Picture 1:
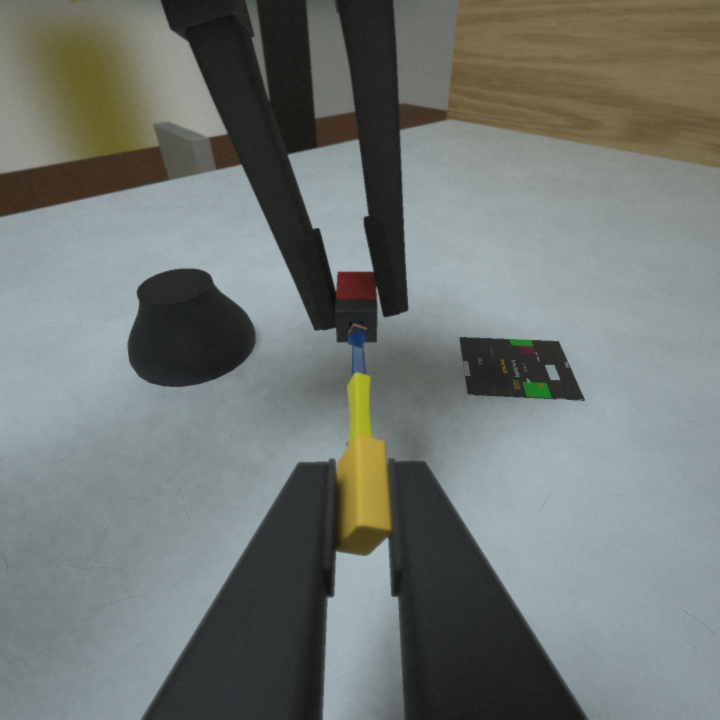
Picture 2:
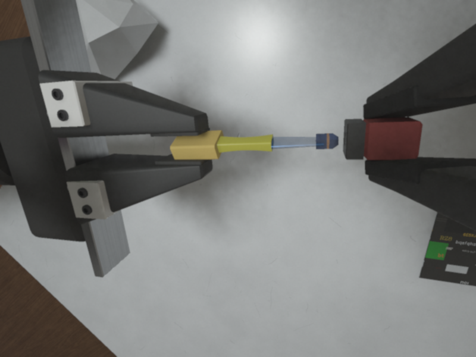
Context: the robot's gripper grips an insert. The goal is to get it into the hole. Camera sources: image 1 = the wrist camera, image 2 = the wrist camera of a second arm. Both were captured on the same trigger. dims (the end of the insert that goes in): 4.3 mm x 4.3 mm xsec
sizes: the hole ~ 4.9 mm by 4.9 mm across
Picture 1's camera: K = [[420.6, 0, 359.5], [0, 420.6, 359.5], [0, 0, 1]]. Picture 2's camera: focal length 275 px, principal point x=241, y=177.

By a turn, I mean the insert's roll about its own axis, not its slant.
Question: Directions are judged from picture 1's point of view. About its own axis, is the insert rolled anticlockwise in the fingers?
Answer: no
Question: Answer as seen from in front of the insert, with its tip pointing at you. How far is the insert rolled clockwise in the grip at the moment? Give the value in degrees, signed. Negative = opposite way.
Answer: -24
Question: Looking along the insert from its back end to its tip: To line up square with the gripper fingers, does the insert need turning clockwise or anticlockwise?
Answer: anticlockwise
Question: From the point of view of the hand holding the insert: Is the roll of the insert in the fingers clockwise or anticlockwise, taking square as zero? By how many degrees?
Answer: clockwise, 24°
